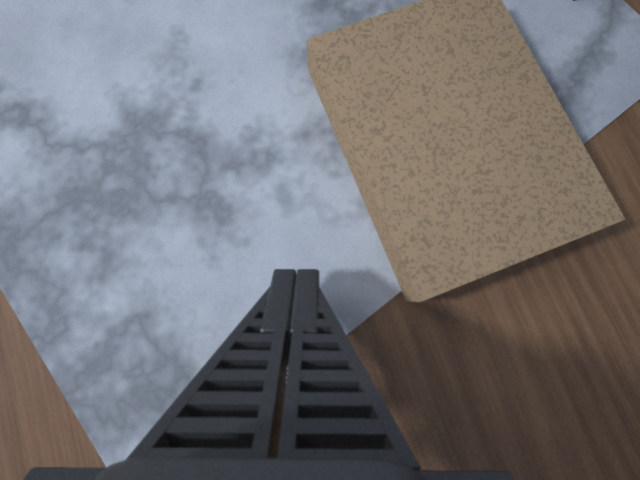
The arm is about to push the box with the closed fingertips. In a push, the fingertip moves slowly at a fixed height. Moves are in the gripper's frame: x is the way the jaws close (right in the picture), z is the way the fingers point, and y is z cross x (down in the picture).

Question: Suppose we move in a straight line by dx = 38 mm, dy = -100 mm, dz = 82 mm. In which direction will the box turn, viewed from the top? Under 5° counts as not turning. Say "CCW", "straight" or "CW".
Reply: CW

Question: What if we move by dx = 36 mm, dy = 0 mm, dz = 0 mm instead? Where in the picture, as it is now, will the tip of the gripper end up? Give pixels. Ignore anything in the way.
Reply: (382, 285)

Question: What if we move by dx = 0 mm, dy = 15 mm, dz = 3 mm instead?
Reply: (298, 305)

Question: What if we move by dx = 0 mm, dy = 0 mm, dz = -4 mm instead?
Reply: (296, 290)
